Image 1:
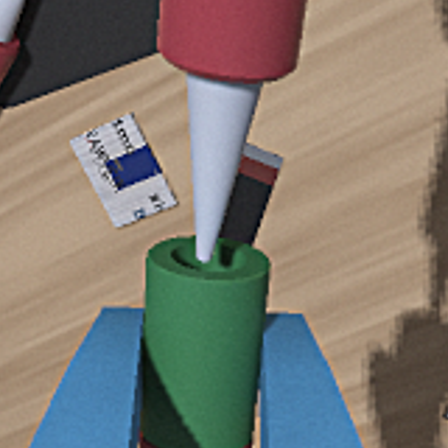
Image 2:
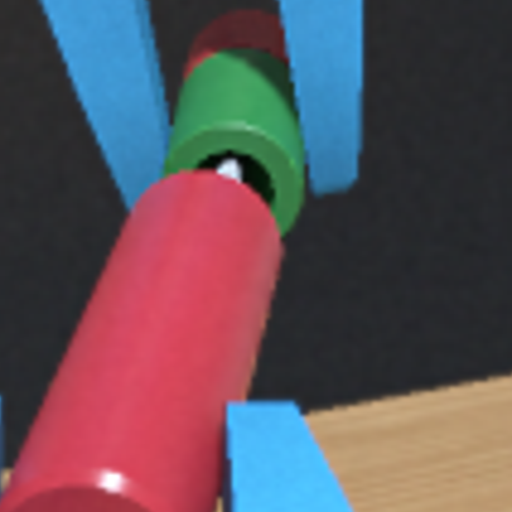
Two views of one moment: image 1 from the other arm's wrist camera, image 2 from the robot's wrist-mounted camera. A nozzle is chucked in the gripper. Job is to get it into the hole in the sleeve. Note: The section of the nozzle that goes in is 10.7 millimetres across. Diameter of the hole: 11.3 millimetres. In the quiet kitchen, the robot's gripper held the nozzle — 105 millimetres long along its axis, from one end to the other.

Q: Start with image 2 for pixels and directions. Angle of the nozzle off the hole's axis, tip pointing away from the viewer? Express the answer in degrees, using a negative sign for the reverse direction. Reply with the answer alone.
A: 3
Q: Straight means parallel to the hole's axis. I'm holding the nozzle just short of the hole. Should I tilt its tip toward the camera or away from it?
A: Toward the camera.
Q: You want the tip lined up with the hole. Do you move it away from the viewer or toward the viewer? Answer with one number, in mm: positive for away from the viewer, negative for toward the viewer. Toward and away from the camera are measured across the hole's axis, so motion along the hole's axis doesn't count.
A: 4
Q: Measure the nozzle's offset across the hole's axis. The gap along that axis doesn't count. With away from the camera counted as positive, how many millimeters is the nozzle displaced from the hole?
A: -4 mm
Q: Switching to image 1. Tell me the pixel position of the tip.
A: (204,258)
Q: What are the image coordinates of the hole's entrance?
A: (209,257)
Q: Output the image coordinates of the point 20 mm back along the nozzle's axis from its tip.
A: (220,119)
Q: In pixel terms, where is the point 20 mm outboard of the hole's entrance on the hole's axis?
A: (219,118)
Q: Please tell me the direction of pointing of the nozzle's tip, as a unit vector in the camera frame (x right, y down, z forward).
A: [-0.13, 0.80, 0.59]
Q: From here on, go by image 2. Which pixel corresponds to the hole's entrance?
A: (230,193)
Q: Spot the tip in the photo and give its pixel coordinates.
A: (230,169)
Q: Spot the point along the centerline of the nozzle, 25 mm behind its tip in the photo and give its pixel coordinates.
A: (205,238)
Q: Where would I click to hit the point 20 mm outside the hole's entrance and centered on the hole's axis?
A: (220,258)
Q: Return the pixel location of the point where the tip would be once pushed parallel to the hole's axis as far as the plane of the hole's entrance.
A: (230,165)
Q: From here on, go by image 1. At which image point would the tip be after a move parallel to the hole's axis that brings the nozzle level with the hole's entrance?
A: (203,265)
